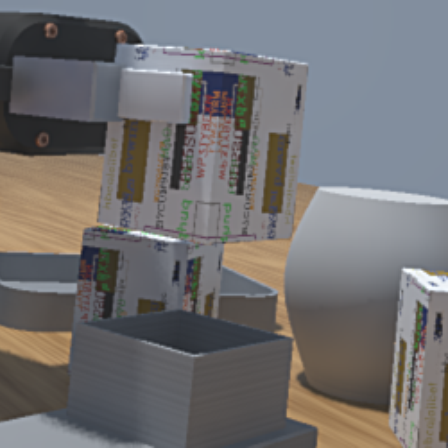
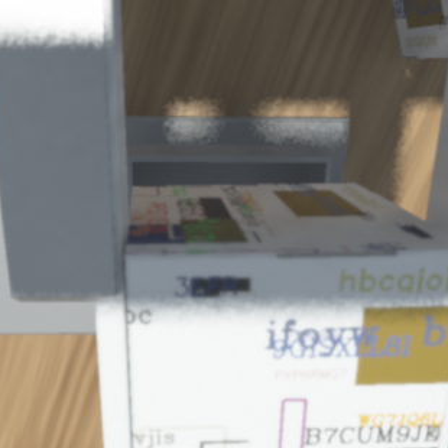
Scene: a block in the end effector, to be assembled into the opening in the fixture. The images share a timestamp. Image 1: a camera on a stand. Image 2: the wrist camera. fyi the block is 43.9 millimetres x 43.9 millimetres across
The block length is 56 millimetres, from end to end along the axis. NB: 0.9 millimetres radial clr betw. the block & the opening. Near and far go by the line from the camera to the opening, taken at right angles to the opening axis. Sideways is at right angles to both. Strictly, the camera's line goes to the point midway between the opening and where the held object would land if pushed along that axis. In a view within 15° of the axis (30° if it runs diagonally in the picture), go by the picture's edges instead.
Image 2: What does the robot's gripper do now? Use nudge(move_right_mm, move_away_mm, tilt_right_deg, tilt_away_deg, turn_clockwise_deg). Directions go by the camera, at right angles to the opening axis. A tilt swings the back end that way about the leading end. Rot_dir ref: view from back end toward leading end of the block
nudge(-0.2, 0.4, 0, 0, 1)
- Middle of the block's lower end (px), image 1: (195, 231)
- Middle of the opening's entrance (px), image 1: (186, 330)
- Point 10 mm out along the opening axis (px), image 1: (189, 298)
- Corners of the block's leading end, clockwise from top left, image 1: (96, 223), (187, 219), (292, 238), (205, 244)
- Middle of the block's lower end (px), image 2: (241, 294)
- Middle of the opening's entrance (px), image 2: (225, 260)
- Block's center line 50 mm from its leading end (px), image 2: (282, 393)
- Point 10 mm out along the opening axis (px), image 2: (230, 270)
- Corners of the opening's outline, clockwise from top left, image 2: (131, 162), (327, 162), (308, 346), (135, 347)
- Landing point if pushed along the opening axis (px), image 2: (226, 258)
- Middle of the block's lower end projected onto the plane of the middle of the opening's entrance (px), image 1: (185, 330)
